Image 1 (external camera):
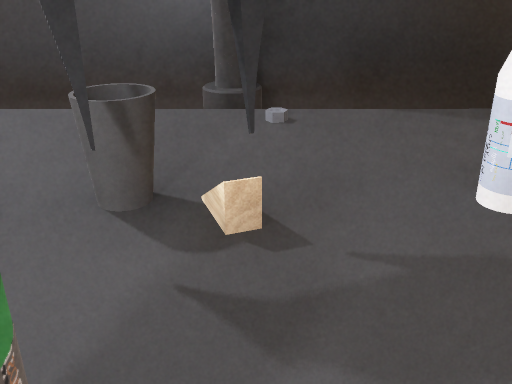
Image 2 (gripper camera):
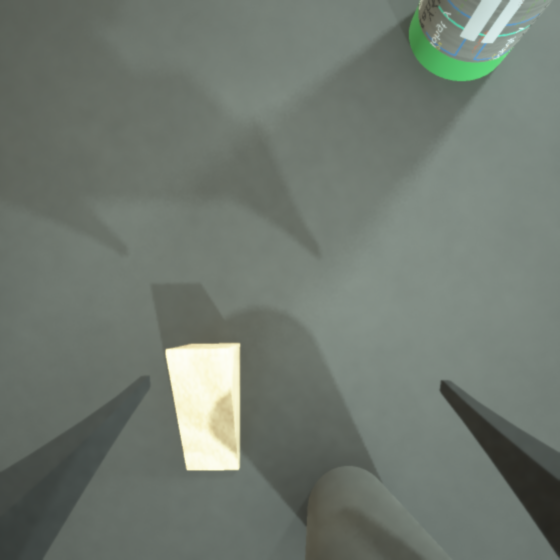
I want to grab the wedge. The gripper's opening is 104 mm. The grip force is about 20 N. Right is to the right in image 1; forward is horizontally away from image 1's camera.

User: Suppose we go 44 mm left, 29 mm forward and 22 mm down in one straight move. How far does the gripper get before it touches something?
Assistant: All the way
